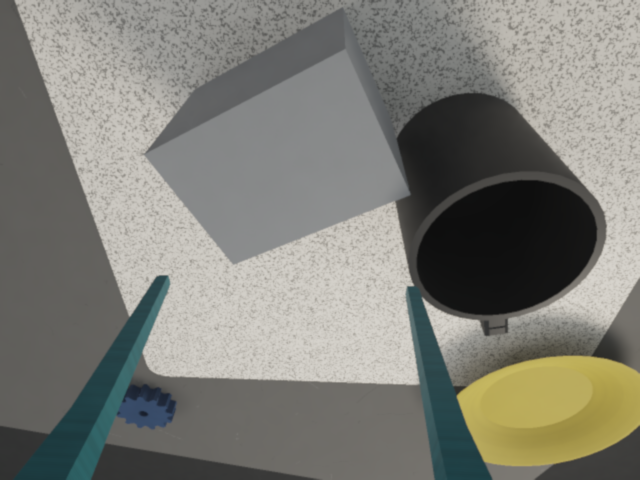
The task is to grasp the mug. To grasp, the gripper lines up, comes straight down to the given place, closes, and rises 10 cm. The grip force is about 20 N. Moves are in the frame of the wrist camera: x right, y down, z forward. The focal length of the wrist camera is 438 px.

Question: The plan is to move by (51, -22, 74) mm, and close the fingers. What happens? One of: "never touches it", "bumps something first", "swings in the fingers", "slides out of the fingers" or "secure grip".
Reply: secure grip

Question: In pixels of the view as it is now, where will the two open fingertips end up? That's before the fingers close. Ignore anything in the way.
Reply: (331, 218) and (483, 225)

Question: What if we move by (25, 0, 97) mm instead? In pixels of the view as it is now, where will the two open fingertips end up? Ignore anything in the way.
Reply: (281, 262) and (417, 268)

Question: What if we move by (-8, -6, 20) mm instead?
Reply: (166, 258) and (372, 267)

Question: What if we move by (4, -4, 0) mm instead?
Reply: (183, 266) and (419, 277)

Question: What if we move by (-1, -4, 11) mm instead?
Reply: (177, 264) and (395, 273)

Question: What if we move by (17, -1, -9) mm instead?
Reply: (219, 279) and (473, 290)

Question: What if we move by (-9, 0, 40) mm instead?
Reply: (180, 270) and (362, 278)
